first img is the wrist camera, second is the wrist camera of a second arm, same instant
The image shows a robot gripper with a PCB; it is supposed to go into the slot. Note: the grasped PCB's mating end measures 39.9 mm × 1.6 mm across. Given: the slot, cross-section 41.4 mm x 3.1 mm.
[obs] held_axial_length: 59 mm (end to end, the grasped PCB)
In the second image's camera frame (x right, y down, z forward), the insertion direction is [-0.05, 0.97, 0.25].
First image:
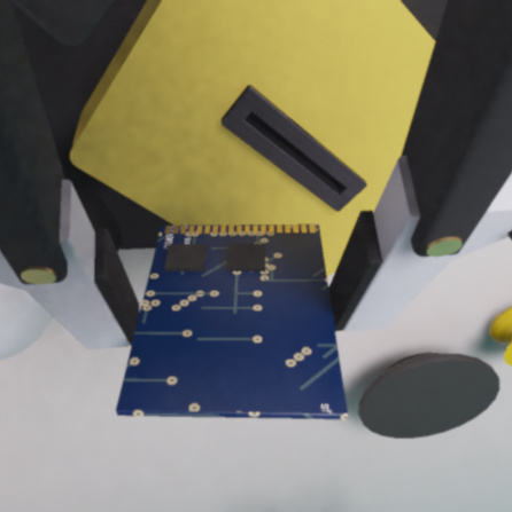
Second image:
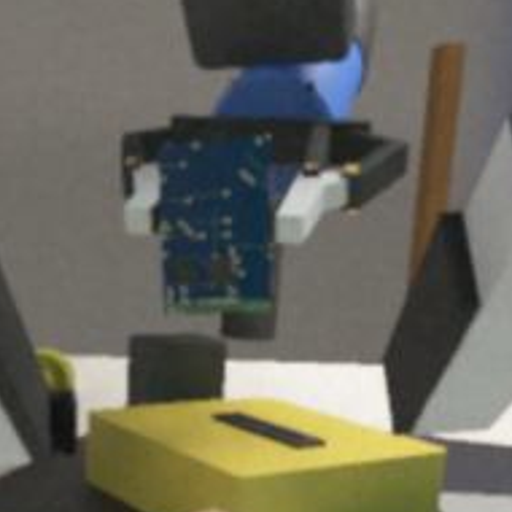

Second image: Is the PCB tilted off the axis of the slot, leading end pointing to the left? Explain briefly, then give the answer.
Leading end at (217, 313)
50 mm back along its center line: (213, 169)
If it were straight, that would be at (225, 167)
The difference has a component of 12.6 px to the left
At about 2.87 px/mm, that's 12.6 / 2.87 = 4.4 mm
Its tail end leans asin(4.4 / 50) = 5° that way, so its leading end points to the right
Answer: no

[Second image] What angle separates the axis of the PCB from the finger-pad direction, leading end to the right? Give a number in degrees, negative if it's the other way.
6

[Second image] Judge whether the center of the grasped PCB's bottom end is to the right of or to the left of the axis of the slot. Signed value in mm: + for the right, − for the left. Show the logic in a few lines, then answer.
Leading end at (217, 313), slot at (266, 426)
Gap along the axis ≈ 38.6 mm
Pushed straight in, it lands at (211, 418)
Its miss has a component of 55.1 px to the left
Scale that way ≈ 2.74 px/mm
Offset = 55.1 / 2.74 = 20.1 mm
Answer: -20.1

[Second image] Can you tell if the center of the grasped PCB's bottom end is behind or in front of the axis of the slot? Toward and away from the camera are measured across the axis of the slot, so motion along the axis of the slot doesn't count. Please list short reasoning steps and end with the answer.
The second image: leading end at (217, 313), slot at (266, 426)
The first image: leading end at (239, 227), slot at (298, 156)
Let g be the gap along the axis, d the offset away from the second image's camera, and s the offset to the right in the second image
s ≈ -20.1 mm
In the second image it looks 39.3 mm out along the axis: 0.98 g + 0.21 d + 0.01 s = 39.3
In the first image it looks 10.9 mm out along the axis: 0.51 g - 0.86 d + 0.1 s = 10.9
Solving: g = 38.6 mm, d = 7.9 mm
Answer: behind

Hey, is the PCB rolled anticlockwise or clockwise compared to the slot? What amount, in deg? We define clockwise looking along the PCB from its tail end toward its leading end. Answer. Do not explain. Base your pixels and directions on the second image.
anticlockwise, 41°

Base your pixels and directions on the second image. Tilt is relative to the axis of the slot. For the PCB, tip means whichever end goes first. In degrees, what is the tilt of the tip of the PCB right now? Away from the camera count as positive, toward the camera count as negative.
-5°

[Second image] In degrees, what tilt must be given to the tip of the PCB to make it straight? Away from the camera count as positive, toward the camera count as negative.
+5°
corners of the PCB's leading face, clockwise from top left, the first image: (161, 225), (318, 223), (318, 229), (162, 230)
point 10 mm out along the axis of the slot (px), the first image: (303, 173)
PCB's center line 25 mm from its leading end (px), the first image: (236, 289)
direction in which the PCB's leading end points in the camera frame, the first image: [0.06, -0.71, 0.70]
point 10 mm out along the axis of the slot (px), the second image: (268, 398)
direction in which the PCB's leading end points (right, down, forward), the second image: [0.03, 0.99, 0.16]
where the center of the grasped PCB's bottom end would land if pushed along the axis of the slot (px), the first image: (229, 151)

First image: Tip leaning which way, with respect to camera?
Away from the camera.

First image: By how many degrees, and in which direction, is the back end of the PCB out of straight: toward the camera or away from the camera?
5°, toward the camera
